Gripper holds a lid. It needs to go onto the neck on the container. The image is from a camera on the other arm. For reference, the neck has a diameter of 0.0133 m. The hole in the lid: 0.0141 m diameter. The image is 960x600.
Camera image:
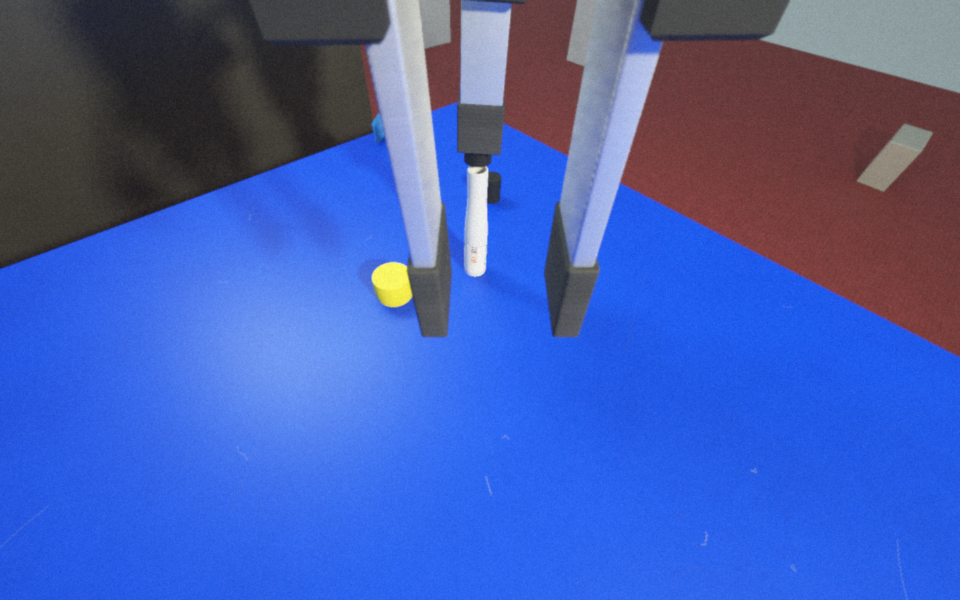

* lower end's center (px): [477, 160]
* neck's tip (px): [477, 169]
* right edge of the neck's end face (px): [488, 169]
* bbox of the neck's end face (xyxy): [467, 163, 488, 174]
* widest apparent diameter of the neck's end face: 20 px
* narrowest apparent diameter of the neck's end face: 11 px
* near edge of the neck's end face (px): [477, 174]
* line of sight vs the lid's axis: 61.4°
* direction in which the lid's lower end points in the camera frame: [-0.05, 0.67, 0.74]
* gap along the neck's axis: 4.2 mm
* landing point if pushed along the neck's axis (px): [477, 166]

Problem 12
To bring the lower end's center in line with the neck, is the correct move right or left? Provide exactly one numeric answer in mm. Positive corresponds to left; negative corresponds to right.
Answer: -0.3

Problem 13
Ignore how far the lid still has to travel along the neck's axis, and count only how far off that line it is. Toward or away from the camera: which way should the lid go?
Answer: Toward the camera

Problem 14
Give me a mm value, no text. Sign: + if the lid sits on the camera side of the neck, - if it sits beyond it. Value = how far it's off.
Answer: -3.2
